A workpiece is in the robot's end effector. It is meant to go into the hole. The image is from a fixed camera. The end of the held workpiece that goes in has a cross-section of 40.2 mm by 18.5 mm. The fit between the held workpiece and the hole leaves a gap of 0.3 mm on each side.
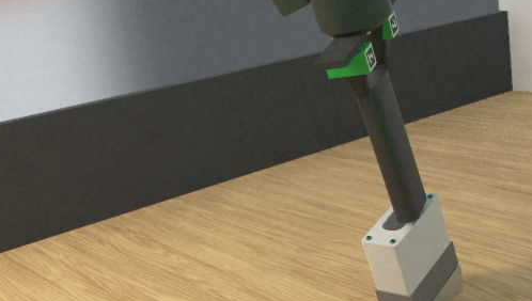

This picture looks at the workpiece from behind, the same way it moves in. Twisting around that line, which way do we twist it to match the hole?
Clockwise.
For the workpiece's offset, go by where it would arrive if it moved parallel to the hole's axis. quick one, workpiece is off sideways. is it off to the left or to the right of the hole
to the right
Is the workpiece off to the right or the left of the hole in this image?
The right
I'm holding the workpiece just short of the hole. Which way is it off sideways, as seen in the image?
Right.
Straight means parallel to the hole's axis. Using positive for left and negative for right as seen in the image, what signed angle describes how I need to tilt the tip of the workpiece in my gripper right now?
2°
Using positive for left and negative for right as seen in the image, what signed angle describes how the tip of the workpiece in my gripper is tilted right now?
-2°
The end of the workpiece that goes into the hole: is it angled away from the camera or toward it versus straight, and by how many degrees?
Toward the camera, 4°
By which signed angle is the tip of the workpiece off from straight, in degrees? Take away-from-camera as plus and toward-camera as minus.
-4°
